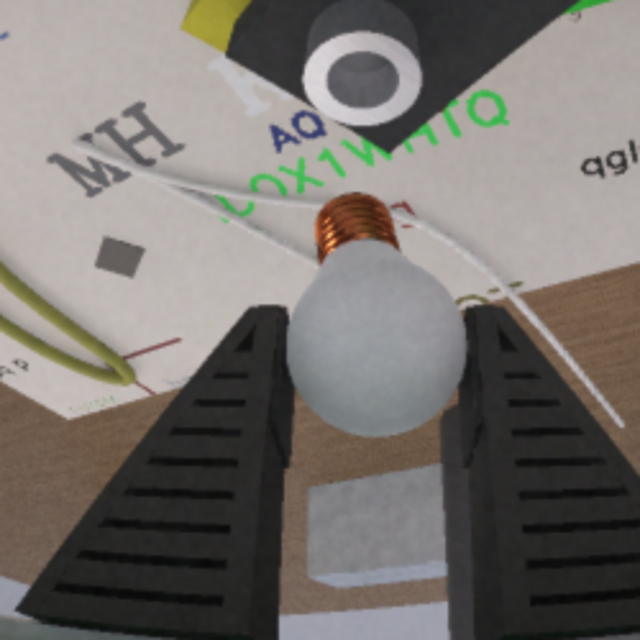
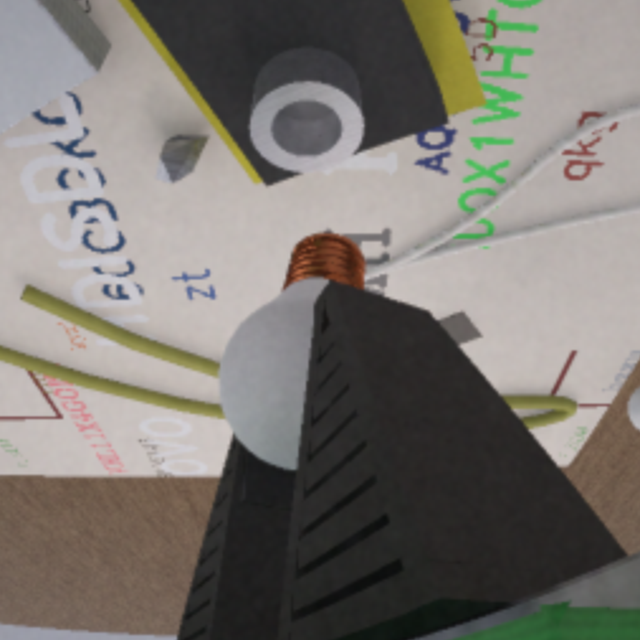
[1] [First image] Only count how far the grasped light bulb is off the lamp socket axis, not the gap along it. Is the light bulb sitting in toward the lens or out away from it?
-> out
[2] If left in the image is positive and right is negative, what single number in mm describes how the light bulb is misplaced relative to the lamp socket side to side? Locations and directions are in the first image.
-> +1.6 mm
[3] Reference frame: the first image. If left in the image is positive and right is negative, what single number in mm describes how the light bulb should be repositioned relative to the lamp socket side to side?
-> -1.6 mm
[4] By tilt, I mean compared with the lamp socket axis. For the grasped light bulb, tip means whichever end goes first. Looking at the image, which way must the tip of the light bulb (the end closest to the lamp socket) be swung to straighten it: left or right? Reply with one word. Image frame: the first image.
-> right
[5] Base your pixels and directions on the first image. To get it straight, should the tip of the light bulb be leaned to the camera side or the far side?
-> Lean it 12° to the camera side.
